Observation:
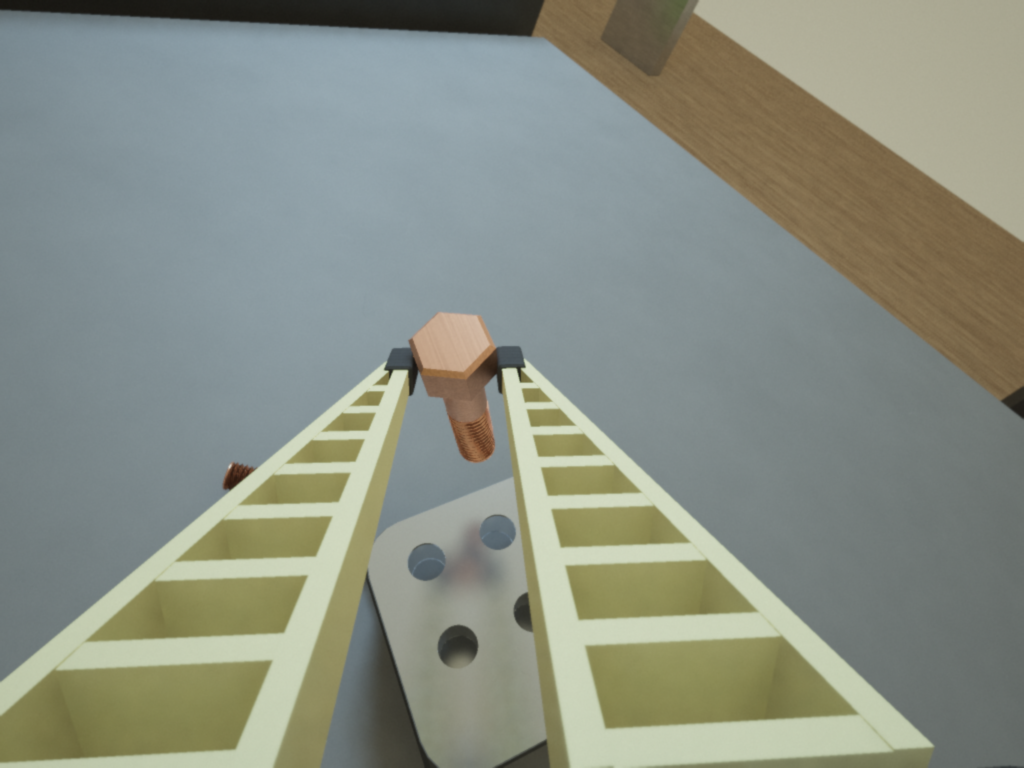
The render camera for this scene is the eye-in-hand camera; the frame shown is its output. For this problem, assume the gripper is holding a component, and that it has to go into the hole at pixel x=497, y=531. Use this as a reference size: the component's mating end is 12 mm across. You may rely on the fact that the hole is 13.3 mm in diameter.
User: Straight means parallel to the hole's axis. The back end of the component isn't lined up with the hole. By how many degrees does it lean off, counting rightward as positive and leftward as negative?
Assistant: -6°
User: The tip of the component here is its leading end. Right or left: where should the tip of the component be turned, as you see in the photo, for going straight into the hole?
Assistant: left
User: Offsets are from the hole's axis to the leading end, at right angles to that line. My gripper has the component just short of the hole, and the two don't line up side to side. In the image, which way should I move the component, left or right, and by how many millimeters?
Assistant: Right, 8.1 mm
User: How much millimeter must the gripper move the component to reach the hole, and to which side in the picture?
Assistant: 8.1 mm to the right
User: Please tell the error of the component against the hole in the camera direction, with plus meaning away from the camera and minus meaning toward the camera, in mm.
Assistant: +13.4 mm
